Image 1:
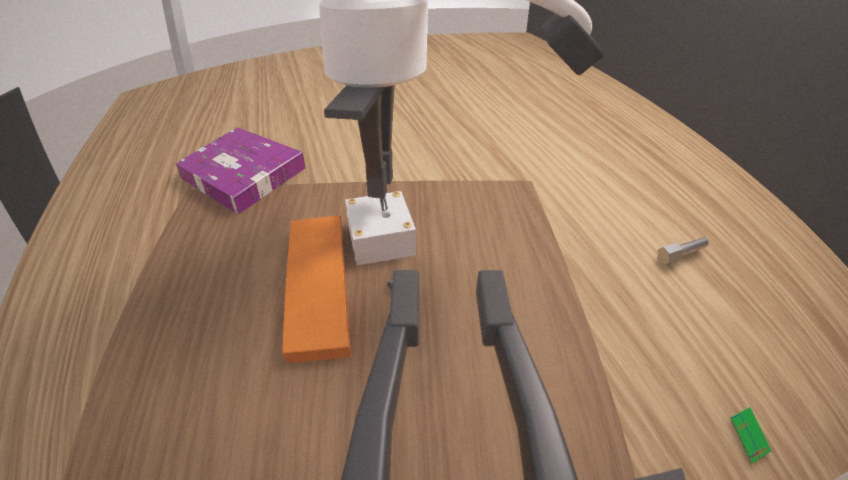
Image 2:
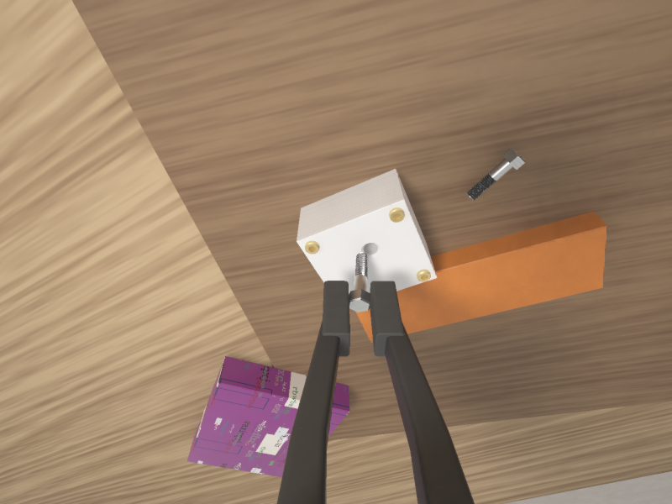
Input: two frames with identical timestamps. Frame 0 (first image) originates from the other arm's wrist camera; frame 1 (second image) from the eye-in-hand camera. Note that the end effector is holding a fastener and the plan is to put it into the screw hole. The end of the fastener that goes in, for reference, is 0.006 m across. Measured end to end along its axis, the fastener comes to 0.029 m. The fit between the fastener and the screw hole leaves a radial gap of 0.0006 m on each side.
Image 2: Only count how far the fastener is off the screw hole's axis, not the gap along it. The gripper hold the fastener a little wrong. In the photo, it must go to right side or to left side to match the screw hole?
Right side
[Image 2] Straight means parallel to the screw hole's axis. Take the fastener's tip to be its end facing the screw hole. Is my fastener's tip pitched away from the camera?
No.
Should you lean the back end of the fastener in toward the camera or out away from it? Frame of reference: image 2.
toward
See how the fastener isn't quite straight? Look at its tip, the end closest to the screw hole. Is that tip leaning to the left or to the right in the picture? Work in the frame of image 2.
Right
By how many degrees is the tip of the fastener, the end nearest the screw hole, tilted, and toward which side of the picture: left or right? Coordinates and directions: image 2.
7° to the right
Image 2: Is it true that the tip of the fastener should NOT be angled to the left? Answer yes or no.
no
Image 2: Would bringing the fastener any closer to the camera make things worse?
No
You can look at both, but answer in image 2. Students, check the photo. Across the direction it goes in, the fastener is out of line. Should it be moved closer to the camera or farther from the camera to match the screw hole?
Closer
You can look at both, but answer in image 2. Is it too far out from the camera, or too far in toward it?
Too far out from the camera, 1.4 mm.
